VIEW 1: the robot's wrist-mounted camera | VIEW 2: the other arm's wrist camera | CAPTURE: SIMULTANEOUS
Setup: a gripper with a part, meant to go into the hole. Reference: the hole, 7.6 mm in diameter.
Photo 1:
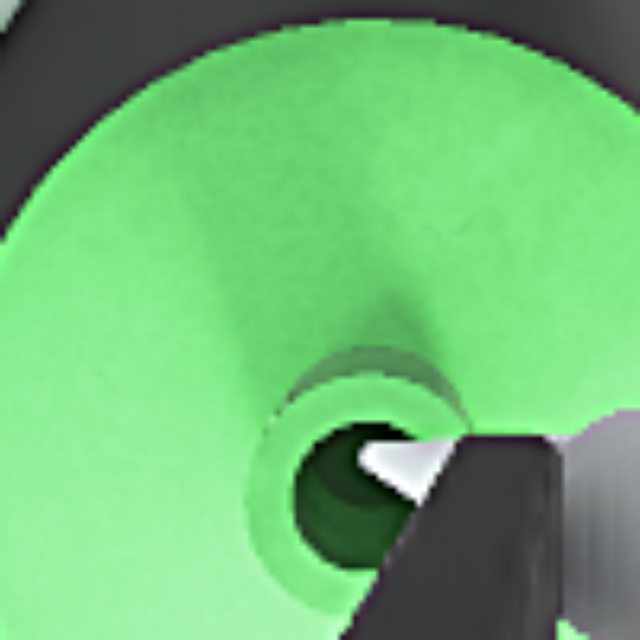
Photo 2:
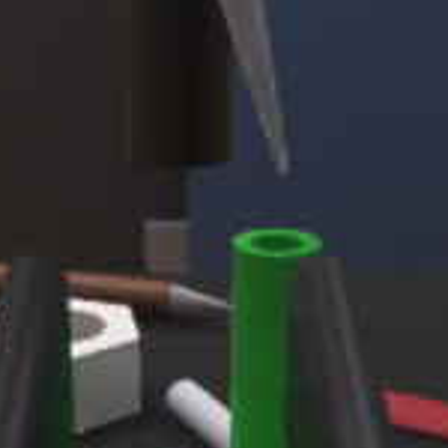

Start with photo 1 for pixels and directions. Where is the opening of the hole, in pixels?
[366, 497]
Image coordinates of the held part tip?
[375, 457]
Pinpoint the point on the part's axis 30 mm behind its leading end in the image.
[583, 512]
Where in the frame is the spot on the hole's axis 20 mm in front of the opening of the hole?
[362, 536]
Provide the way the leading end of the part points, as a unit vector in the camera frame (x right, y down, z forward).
[-0.39, 0.10, 0.92]
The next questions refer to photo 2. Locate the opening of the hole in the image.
[276, 242]
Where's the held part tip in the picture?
[284, 171]
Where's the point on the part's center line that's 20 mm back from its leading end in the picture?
[248, 28]
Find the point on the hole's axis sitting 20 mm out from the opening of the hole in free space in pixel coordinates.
[280, 99]
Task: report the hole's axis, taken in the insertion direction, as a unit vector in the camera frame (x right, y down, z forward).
[0.00, 0.93, 0.36]
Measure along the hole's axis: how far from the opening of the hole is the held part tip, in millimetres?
11 mm
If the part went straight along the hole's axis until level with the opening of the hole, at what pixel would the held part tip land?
[281, 248]
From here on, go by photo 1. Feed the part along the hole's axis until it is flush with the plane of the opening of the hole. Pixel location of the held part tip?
[377, 440]
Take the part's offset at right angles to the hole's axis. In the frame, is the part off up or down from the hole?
up
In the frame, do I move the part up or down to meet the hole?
down
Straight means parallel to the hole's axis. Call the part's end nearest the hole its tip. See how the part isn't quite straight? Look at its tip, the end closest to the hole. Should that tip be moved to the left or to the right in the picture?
Right
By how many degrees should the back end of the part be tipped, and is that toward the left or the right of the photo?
16°, toward the left.
